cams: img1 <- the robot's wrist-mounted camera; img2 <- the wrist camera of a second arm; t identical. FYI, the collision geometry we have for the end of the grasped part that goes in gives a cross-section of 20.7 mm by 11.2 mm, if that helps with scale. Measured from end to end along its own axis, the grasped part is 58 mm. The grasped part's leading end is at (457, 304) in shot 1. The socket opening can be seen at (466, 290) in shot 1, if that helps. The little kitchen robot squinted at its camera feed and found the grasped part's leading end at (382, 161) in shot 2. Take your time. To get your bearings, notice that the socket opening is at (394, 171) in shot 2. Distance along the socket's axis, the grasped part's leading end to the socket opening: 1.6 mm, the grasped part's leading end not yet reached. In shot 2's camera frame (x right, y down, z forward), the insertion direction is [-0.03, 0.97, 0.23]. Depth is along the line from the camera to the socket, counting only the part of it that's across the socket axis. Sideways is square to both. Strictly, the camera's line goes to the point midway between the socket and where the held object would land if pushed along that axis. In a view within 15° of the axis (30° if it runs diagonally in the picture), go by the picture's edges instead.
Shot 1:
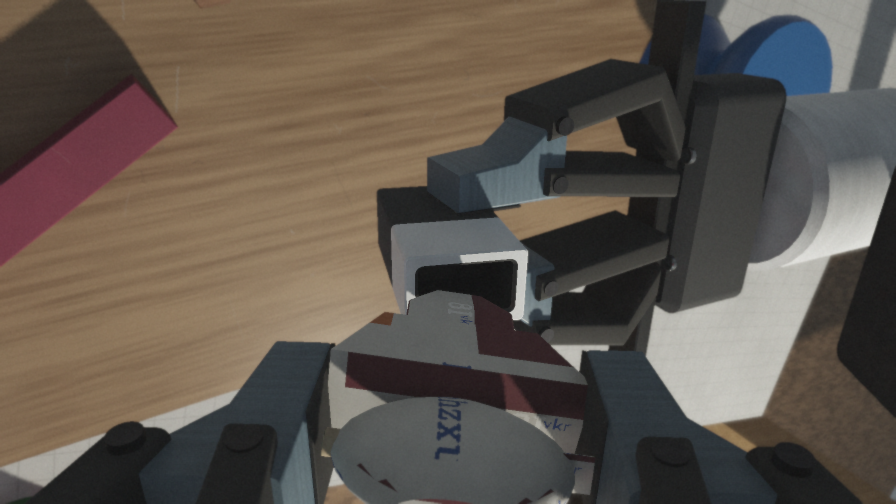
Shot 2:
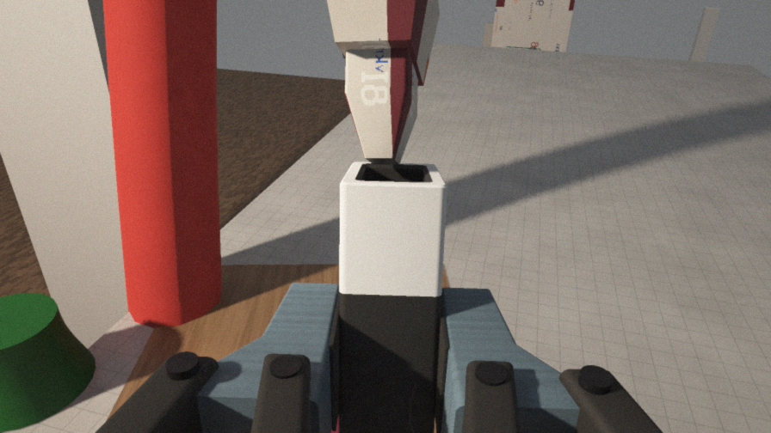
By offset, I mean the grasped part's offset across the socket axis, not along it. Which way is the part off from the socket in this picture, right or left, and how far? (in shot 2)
Left, 2.2 mm

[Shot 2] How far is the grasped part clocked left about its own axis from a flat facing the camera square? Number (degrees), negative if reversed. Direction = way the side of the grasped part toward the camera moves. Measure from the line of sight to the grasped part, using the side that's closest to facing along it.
8.9

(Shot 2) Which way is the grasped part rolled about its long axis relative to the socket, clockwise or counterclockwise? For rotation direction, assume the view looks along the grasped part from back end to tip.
clockwise

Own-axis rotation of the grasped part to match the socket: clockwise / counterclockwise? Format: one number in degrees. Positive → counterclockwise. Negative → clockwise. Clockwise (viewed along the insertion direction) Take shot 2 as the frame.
7.7

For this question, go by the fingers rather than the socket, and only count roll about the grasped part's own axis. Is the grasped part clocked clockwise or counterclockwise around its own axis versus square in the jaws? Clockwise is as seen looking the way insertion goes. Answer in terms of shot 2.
clockwise

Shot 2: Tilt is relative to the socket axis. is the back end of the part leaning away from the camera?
yes

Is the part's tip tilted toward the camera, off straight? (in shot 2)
Yes.

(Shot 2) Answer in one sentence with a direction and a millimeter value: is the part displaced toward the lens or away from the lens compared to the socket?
It is displaced 2.5 mm away from the lens.

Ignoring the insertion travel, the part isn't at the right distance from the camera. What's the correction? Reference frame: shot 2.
Bring it closer to the camera.
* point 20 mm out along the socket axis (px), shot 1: (493, 338)
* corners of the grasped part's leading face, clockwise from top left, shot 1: (436, 289), (481, 296), (477, 317), (433, 311)
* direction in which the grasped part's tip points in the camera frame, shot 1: [0.03, -0.41, 0.91]
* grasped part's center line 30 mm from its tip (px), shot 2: (386, 8)
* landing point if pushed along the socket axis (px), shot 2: (382, 169)
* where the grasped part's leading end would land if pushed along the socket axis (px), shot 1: (455, 300)
